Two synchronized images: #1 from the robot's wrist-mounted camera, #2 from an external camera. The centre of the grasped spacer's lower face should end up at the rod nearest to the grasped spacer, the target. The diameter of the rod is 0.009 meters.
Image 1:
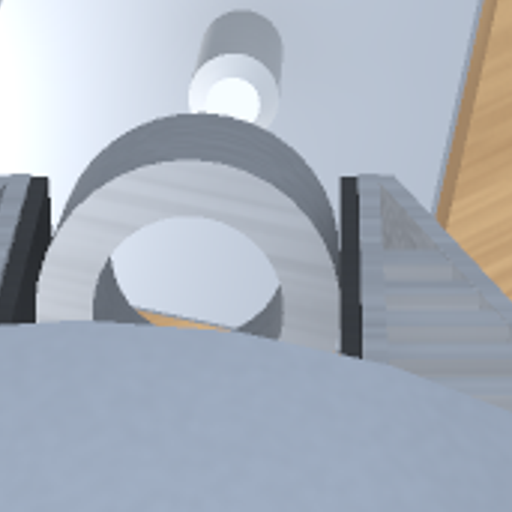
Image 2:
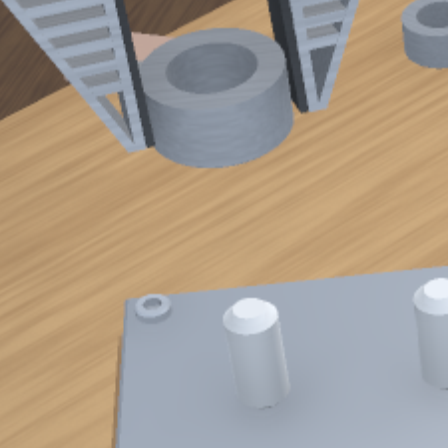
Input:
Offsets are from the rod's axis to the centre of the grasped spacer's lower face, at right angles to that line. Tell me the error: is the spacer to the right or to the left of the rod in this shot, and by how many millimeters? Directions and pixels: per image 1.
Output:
To the left, 0.7 millimeters
